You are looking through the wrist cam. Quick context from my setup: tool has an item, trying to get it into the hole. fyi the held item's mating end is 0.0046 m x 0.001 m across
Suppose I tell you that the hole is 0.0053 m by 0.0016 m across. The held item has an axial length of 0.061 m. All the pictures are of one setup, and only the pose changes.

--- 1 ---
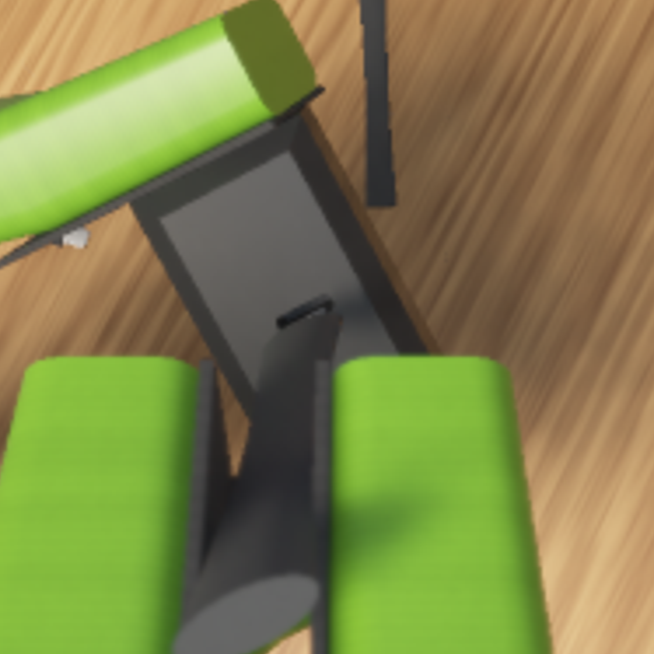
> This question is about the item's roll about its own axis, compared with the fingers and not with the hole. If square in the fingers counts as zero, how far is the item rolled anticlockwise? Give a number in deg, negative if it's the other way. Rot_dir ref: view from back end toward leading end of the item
27.8
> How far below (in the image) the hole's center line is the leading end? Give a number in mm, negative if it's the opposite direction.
0
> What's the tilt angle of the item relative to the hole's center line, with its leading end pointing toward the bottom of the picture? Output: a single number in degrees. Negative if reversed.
0.1
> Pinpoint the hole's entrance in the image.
(304, 313)

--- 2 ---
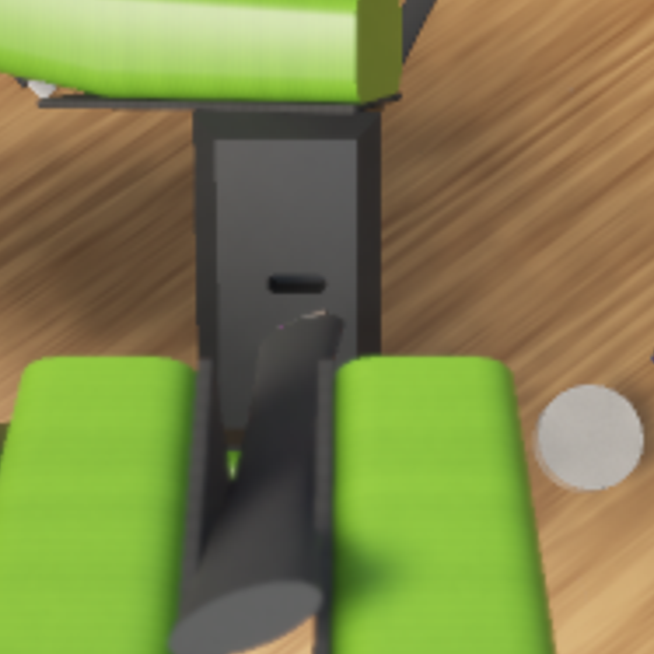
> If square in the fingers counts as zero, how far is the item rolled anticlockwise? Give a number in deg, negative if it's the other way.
20.9
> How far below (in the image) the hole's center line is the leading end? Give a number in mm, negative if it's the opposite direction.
1
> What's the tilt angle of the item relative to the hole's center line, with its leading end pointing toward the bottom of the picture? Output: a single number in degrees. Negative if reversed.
0.0
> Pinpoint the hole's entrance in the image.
(296, 284)

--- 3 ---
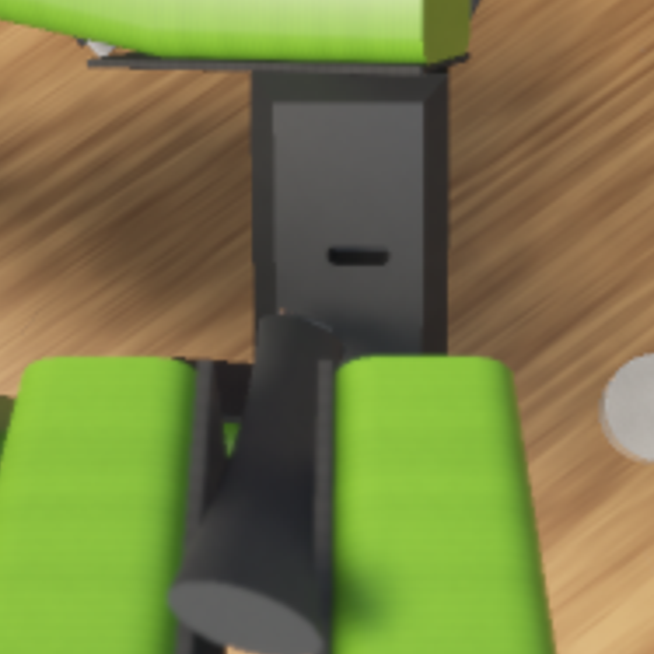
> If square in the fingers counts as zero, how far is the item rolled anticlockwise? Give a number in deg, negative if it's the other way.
-20.9
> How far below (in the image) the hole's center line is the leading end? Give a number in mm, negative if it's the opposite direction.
5
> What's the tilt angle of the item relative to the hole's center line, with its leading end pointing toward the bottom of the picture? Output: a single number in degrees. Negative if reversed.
1.5
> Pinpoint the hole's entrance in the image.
(358, 255)

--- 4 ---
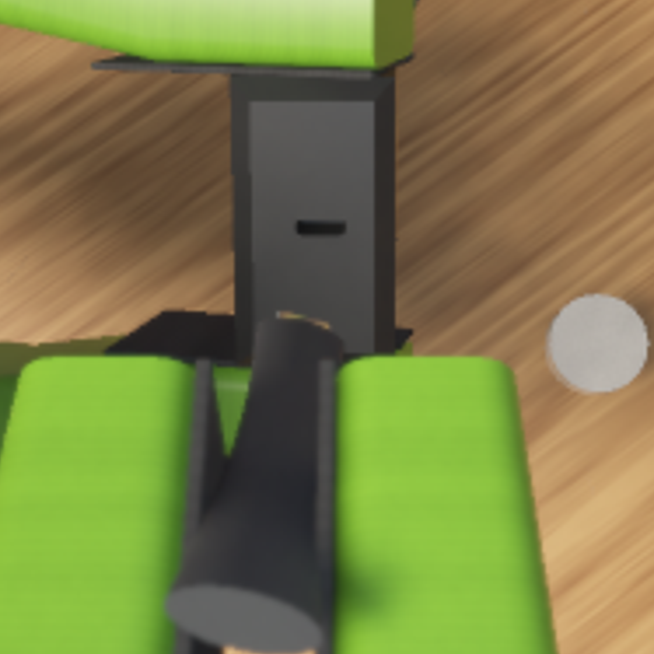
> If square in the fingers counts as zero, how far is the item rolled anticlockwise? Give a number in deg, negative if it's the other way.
-14.5
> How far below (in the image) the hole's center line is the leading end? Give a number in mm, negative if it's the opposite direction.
1
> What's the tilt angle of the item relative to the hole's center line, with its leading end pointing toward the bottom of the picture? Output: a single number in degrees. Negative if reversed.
4.0
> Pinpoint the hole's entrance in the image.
(320, 227)

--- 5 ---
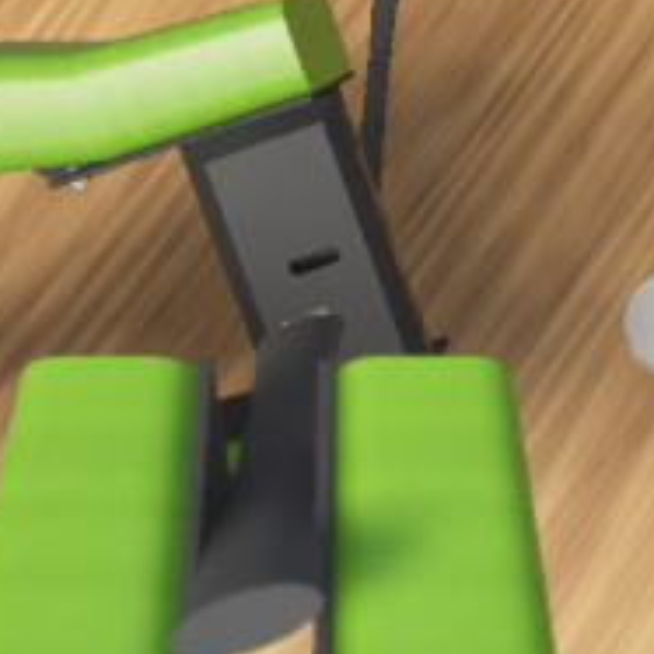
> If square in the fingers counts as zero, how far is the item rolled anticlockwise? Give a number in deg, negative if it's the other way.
19.5
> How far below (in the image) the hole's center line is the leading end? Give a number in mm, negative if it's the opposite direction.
0
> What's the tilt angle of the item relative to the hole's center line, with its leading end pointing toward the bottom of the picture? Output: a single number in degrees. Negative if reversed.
0.0
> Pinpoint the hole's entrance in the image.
(314, 261)

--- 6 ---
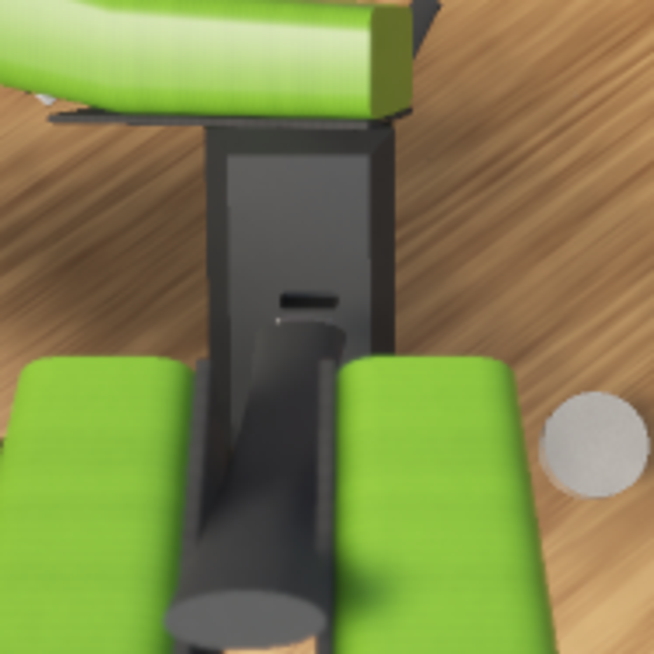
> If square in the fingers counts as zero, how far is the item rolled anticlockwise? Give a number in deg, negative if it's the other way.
0.0
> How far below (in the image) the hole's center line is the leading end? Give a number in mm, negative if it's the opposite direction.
0
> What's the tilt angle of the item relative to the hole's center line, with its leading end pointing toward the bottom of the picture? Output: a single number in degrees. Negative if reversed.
0.0
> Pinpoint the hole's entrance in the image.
(308, 301)

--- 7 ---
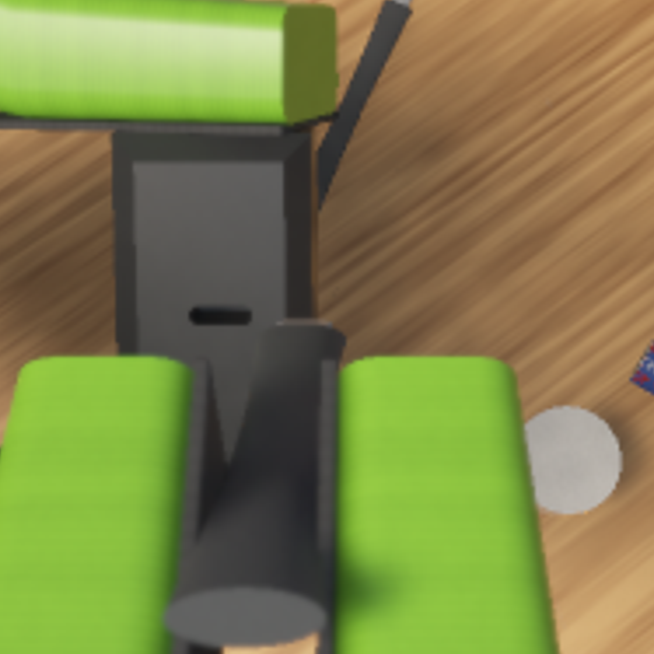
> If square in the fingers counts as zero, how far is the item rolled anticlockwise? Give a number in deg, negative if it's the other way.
0.0
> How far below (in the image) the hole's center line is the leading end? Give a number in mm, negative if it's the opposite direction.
1
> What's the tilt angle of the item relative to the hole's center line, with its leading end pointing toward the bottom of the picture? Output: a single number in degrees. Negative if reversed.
0.0
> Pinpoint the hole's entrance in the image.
(220, 315)

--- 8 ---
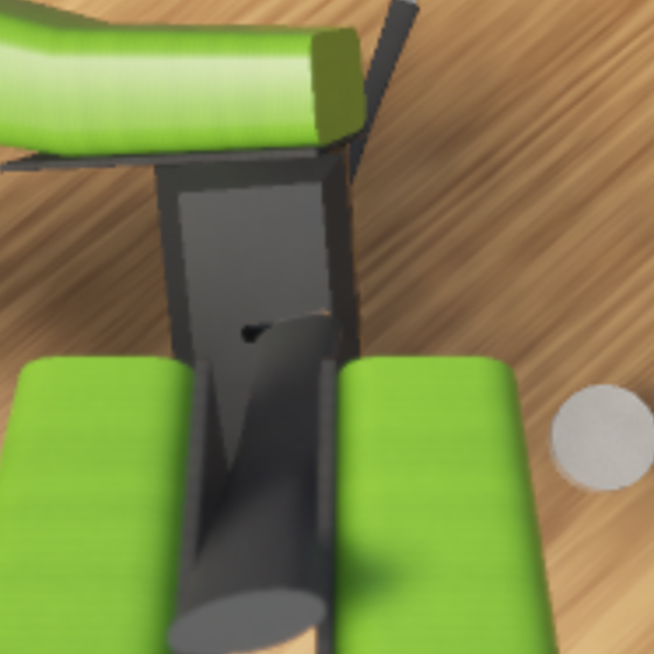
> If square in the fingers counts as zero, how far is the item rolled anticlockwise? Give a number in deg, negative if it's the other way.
12.9
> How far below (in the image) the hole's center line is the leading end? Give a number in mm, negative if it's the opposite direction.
-3
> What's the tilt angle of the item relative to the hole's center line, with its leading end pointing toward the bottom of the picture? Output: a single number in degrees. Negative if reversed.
-0.3
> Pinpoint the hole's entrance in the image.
(271, 332)
